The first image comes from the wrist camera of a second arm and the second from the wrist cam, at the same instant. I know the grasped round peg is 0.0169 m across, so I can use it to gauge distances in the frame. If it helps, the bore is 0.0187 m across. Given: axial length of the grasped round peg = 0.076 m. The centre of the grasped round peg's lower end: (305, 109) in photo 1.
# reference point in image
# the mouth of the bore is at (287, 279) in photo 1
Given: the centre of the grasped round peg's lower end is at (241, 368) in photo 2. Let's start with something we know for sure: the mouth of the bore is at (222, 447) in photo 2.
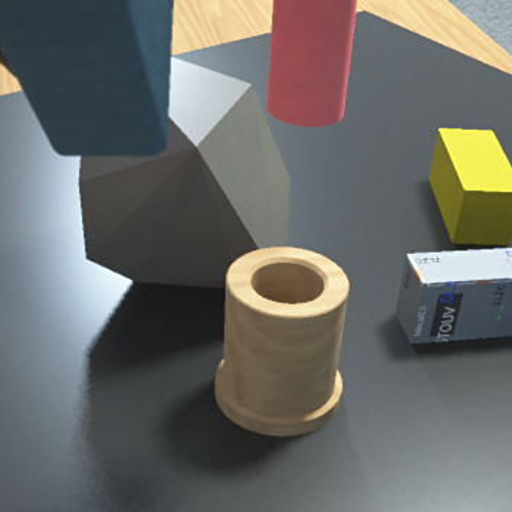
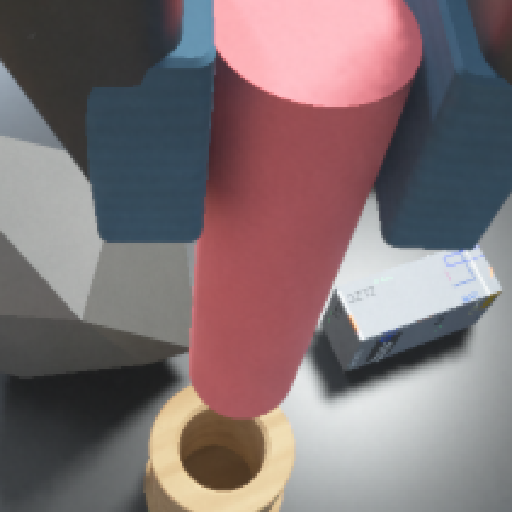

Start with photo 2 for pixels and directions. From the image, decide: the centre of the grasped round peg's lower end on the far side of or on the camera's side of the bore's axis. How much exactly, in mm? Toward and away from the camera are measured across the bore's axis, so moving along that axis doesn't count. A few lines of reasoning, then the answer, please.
Photo 2: leading end at (241, 368), bore at (222, 447)
Photo 1: leading end at (305, 109), bore at (287, 279)
Let g be the gap along the axis, d the offset away from photo 2's camera, and s the offset to the right in photo 2
s ≈ 0.2 mm
In photo 2 it looks 12.9 mm out along the axis: 0.28 g + 0.96 d = 12.9
In photo 1 it looks 36.9 mm out along the axis: 0.83 g + 0.53 d - 0.19 s = 36.9
Solving: g = 44.1 mm, d = 0.6 mm
=> Far side, 0.6 mm
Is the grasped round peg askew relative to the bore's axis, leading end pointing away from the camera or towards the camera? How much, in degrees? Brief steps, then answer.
If it were straight, the grasped round peg would be seen about 22° from end-on
It's seen about 22° from end-on
Its top leans 22 - 22 = 0°
=> 0 degrees
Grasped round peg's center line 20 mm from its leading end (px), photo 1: (313, 15)
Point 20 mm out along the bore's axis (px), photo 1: (294, 208)
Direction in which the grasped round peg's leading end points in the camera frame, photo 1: [-0.08, 0.75, 0.66]
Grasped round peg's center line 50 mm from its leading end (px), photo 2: (280, 197)
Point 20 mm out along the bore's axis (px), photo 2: (229, 418)
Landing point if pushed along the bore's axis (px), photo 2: (224, 444)
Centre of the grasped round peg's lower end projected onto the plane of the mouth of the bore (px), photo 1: (289, 278)
